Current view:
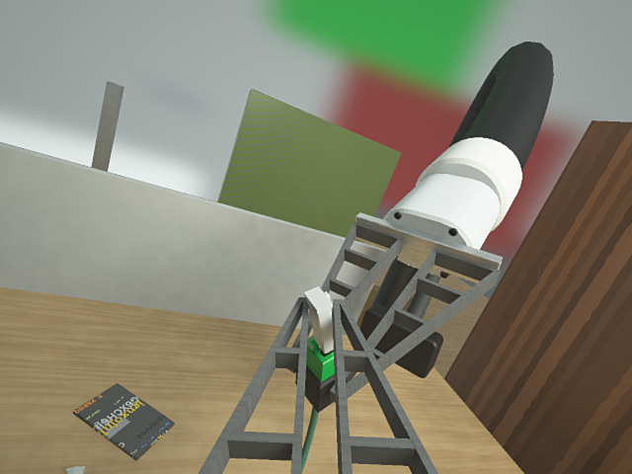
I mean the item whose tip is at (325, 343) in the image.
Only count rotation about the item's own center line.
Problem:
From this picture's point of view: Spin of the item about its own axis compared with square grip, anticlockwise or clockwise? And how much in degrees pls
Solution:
28 deg anticlockwise
